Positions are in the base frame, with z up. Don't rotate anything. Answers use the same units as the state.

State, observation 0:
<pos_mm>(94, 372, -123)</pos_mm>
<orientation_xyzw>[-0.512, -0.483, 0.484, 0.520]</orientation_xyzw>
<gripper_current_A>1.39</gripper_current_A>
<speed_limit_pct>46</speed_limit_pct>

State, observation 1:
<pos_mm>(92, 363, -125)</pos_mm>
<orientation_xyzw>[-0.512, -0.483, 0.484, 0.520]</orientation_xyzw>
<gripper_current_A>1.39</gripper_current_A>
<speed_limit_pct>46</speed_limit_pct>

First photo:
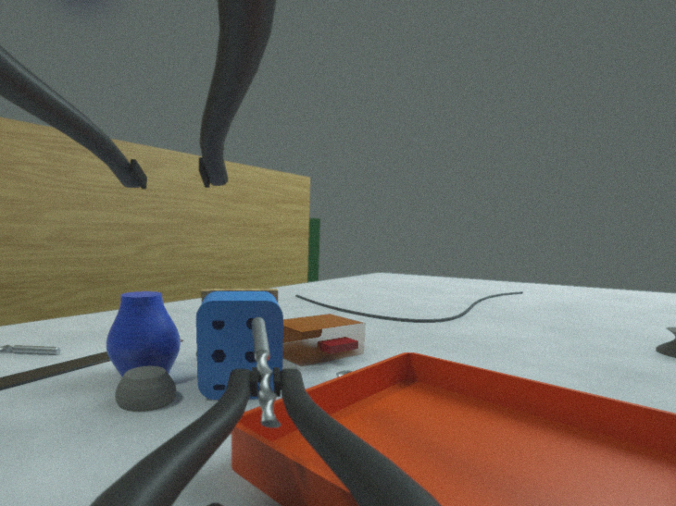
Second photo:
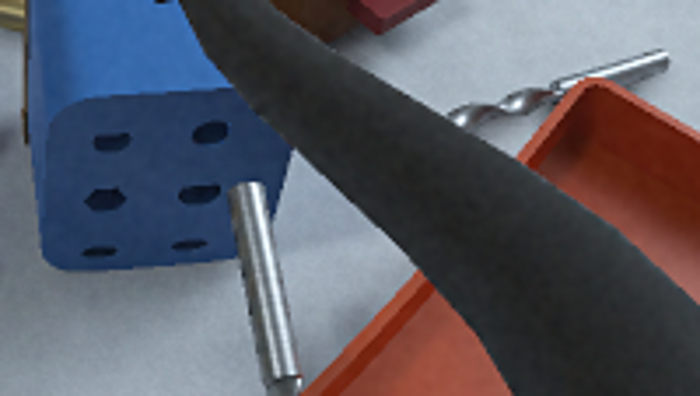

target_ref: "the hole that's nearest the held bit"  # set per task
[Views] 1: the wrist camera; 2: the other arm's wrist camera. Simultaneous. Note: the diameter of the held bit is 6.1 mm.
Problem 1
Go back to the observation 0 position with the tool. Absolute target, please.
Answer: (94, 372, -123)
